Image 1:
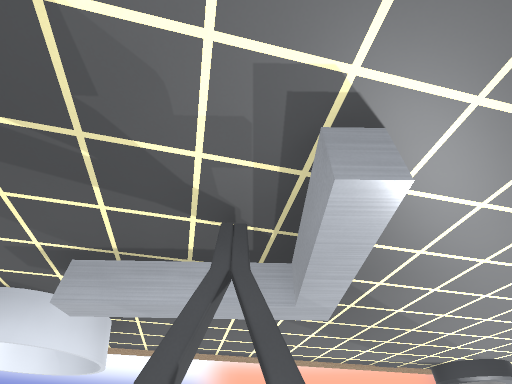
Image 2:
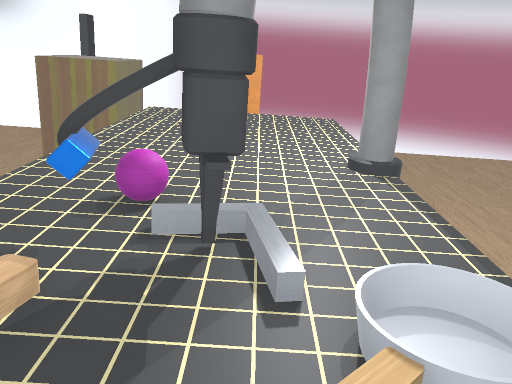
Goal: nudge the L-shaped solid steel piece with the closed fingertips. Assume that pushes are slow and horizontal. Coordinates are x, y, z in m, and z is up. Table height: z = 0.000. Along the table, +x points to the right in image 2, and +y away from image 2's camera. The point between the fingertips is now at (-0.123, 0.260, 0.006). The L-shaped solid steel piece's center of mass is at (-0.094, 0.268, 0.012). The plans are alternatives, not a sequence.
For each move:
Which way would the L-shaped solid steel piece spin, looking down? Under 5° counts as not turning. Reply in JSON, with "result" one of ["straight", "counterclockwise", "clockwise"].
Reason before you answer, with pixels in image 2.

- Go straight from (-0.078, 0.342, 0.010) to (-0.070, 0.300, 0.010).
Center of mass: (239, 233)
Path: (256, 209) to (264, 224)
Looking along the push, its line passes 0.031 m left of the center of mass.
Pushing on the left turns it clockwise.
Answer: {"result": "clockwise"}

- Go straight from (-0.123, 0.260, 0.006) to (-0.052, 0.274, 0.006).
Center of mass: (239, 233)
Path: (208, 240) to (283, 239)
Looking along the push, its line passes 0.002 m right of the center of mass.
That leaves almost no lever to turn it.
Answer: {"result": "straight"}

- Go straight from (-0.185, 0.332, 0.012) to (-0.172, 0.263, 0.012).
Center of mass: (239, 233)
Path: (157, 205) to (156, 230)
Looking along the push, its line passes 0.077 m right of the center of mass.
Pushing on the right turns it counterclockwise.
Answer: {"result": "counterclockwise"}

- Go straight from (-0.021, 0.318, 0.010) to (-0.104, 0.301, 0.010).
Center of mass: (239, 233)
Path: (310, 221) to (230, 222)
Looking along the push, its line passes 0.035 m right of the center of mass.
Pushing on the right turns it counterclockwise.
Answer: {"result": "counterclockwise"}

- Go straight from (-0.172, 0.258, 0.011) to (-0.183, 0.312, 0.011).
Center of mass: (239, 233)
Path: (154, 233) to (155, 212)
Looking along the push, its line passes 0.078 m left of the center of mass.
Pushing on the left turns it clockwise.
Answer: {"result": "clockwise"}

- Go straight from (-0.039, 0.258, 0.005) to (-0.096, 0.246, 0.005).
Center of mass: (239, 233)
Path: (298, 248) to (236, 250)
Looking along the push, its line passes 0.021 m left of the center of mass.
Pushing on the left turns it clockwise.
Answer: {"result": "clockwise"}

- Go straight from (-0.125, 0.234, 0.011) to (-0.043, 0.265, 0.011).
Center of mass: (239, 233)
Path: (202, 247) to (293, 239)
Looking along the push, its line passes 0.020 m right of the center of mass.
Pushing on the right turns it counterclockwise.
Answer: {"result": "counterclockwise"}

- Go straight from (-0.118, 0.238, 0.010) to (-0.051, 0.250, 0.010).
Center of mass: (239, 233)
Path: (210, 247) to (286, 246)
Looking along the push, its line passes 0.025 m right of the center of mass.
Pushing on the right turns it counterclockwise.
Answer: {"result": "counterclockwise"}
